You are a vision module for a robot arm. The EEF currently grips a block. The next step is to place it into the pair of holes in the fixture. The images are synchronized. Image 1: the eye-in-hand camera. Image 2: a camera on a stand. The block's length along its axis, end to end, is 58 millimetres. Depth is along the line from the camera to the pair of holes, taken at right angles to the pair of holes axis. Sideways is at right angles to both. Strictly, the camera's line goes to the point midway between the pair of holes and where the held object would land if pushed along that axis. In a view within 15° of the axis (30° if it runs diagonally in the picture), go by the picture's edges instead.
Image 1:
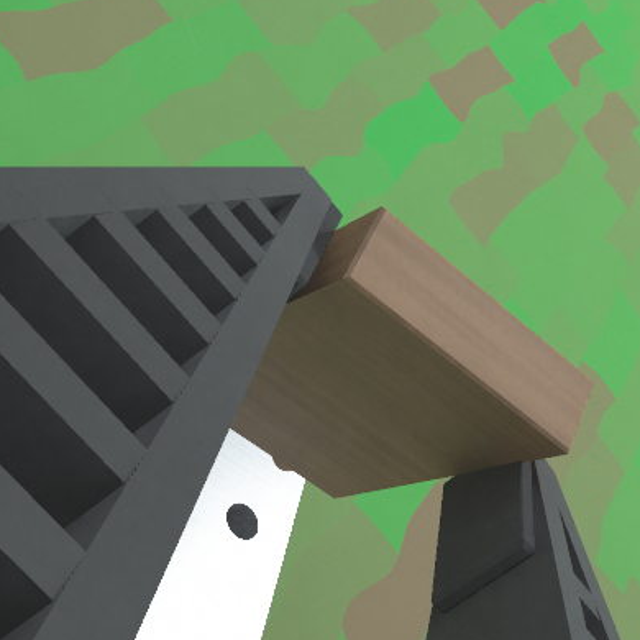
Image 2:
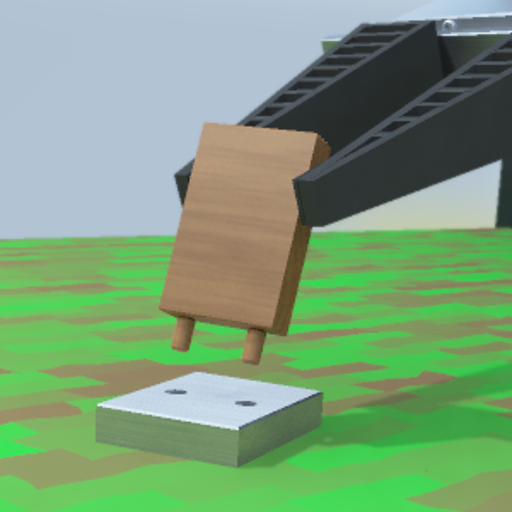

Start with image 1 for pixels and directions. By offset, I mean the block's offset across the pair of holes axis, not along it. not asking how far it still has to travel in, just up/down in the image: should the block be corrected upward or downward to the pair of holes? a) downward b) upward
a

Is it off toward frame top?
Yes

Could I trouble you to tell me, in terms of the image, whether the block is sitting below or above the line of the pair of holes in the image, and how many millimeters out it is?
Above, 4.9 mm

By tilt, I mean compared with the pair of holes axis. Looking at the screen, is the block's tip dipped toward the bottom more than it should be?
No

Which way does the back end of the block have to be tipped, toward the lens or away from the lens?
Away from the lens

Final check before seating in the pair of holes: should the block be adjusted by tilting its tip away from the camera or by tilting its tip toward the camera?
It should be adjusted by tilting its tip 19° toward the camera.

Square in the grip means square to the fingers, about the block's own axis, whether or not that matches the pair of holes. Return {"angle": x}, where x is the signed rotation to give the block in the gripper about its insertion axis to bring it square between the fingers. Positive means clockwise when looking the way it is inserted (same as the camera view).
{"angle": 15}

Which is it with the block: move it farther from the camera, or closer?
Move it closer to the camera, 2.8 mm.

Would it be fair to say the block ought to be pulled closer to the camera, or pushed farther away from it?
pulled
